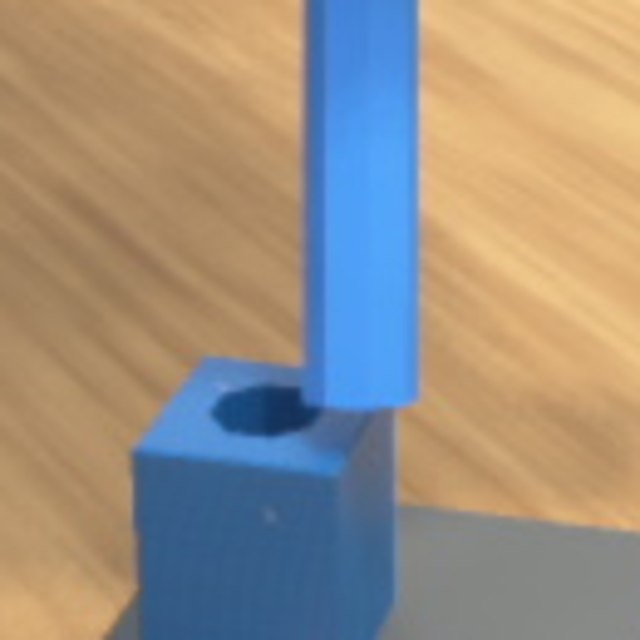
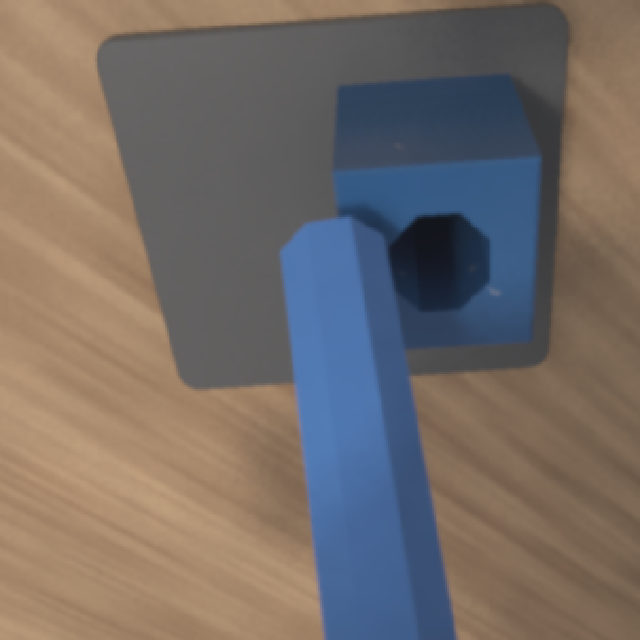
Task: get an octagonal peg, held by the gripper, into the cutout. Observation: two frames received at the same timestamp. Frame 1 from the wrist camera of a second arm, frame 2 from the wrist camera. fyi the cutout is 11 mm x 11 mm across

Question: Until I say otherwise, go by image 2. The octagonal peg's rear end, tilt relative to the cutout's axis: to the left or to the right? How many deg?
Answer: 6° right
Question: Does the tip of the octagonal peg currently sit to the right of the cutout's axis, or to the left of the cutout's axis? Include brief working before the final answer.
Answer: Tip at (334, 259), cutout at (439, 264)
Gap along the axis ≈ 4.3 mm
Pushed straight in, it lands at (335, 241)
Its miss has a component of 102.9 px to the left
Scale that way ≈ 9.31 px/mm
Offset = 102.9 / 9.31 = 11.1 mm
Final answer: Left
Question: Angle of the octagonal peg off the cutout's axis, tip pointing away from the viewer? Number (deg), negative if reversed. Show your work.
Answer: Tip at (334, 259)
30 mm back along its center line: (371, 509)
If it were straight, that would be at (326, 430)
The difference has a component of 95.6 px away from the viewer
At about 9.43 px/mm, that's 95.6 / 9.43 = 10.1 mm
Its rear end leans asin(10.1 / 30) = 20° that way, so its tip points toward the viewer
Final answer: -20
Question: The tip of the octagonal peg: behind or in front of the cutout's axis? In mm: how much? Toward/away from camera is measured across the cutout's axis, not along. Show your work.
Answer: Image 2: tip at (334, 259), cutout at (439, 264)
Image 1: tip at (360, 401), cutout at (266, 410)
Let g be the gap along the axis, d the offset away from image 2's camera, and s the offset to the right in image 2
s ≈ -11.1 mm
In image 2 it looks -2.1 mm out along the axis: 0.44 g + 0.89 d + 0.11 s = -2.1
In image 1 it looks 0.6 mm out along the axis: 0.88 g + 0.45 d + 0.16 s = 0.6
Solving: g = 4.3 mm, d = -3.1 mm
Final answer: 3.1 mm in front
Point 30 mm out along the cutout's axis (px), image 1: (260, 141)
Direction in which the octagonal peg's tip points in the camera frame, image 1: [-0.01, 1.00, 0.06]
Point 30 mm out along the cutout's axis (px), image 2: (461, 425)
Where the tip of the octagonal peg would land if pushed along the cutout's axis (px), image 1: (361, 438)
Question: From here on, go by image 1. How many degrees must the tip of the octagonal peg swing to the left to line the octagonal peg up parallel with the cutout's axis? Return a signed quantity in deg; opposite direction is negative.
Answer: -1
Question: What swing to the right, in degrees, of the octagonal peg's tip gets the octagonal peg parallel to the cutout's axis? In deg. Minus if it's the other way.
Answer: +1
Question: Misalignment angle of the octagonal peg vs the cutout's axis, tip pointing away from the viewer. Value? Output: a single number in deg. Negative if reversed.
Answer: -21
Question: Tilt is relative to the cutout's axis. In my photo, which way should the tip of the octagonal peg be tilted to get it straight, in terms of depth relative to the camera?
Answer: Away from the camera
